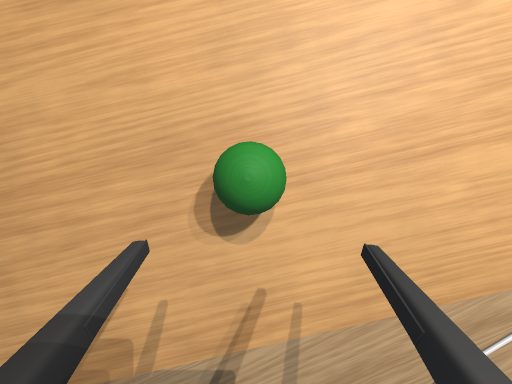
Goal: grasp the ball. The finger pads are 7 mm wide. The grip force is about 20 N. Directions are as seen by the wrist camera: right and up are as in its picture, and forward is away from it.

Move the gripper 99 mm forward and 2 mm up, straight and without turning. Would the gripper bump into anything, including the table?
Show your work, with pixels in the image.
Path of the gripper's tip: [255, 247] to [255, 216]
Height above the table: 79 mm to -20 mm
After 78 mm, a finger hits the table at [314, 224].
Answer: Yes.
